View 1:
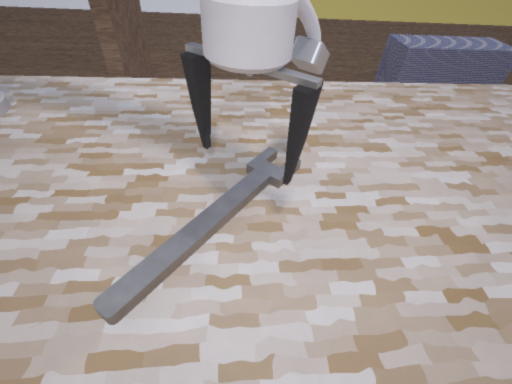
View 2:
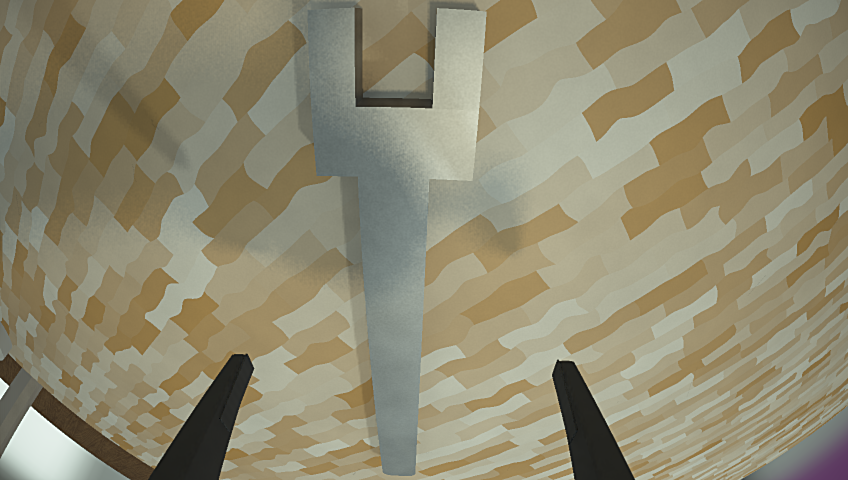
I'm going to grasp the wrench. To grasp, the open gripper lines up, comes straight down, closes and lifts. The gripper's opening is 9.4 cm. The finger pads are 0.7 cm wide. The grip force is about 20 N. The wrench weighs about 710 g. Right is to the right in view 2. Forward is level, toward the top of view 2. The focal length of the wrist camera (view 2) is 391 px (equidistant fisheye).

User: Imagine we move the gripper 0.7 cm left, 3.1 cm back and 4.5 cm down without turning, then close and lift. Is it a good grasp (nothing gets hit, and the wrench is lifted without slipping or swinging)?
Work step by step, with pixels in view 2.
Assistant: Open fingertips: (289, 328) and (500, 332)
Their height above the table: 0.8 cm
Way in: clear.
The fingers overlap it by 0.6 cm from their tips.
Width at the pads: 2.2 cm
Once gripped, the pads press on it head-on.
Weight: about 710 g
Center of mass: (396, 325), 0.3 cm horizontally from the middle of where it's gripped
The pads can hold that.
Answer: Yes.

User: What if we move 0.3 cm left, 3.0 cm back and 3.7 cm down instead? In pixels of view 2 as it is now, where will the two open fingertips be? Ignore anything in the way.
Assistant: (291, 341) and (511, 345)

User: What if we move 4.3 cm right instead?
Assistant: (383, 370) and (669, 356)
